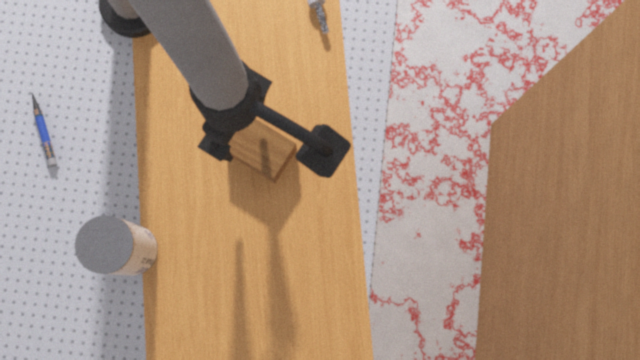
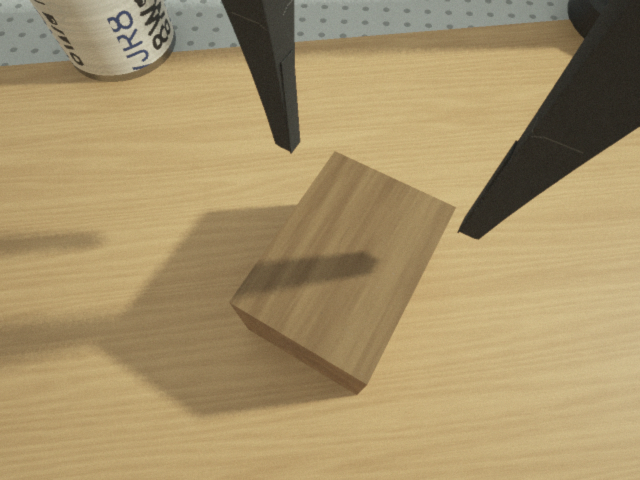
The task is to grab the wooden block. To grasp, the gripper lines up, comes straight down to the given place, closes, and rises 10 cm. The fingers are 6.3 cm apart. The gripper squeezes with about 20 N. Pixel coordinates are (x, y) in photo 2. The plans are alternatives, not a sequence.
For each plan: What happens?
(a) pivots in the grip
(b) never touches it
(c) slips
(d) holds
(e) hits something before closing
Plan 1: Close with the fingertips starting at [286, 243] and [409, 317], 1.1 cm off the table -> d
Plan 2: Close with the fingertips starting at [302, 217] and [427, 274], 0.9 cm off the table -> d
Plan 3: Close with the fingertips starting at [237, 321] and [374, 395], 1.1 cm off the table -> d
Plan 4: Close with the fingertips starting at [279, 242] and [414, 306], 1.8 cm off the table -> d
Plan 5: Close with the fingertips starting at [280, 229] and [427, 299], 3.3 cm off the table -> d
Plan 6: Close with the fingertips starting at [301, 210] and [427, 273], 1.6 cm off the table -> d
